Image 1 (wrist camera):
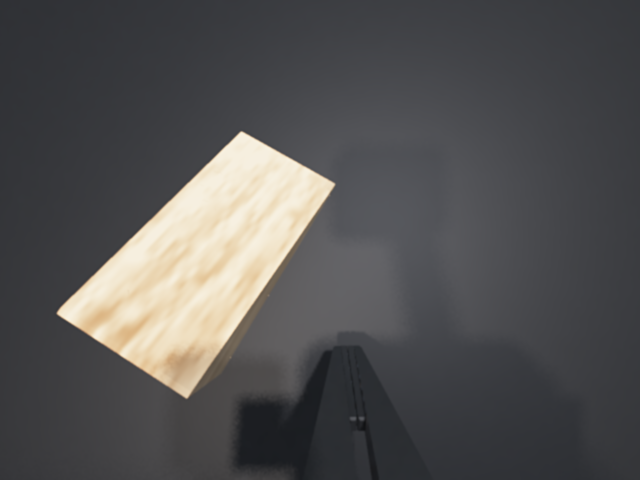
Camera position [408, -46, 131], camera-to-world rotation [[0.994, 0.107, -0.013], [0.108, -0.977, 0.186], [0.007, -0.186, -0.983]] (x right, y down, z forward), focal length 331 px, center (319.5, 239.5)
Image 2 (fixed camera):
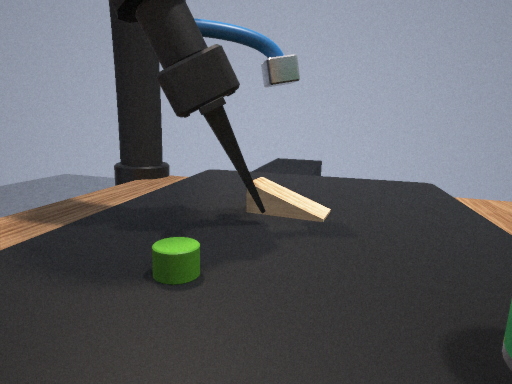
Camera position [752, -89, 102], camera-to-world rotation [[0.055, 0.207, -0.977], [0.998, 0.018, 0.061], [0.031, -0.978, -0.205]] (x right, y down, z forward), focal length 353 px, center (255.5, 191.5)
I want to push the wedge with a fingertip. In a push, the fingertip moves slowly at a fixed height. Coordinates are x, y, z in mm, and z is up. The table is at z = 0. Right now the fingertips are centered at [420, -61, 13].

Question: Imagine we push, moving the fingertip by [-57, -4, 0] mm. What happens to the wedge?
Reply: It slides, and turns clockwise by about 25° (seen from above).
